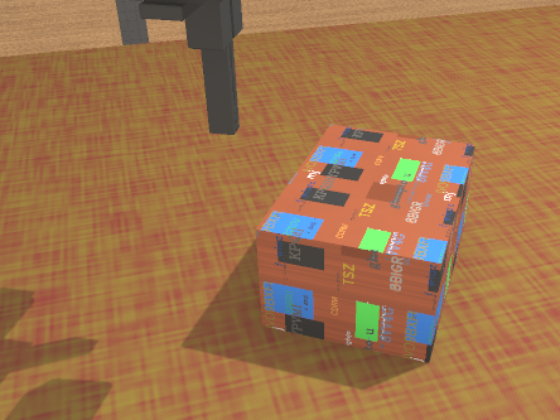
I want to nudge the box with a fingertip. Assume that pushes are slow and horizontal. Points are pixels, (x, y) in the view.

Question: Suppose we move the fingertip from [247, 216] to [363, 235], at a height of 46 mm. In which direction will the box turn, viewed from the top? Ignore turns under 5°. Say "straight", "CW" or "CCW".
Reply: CCW
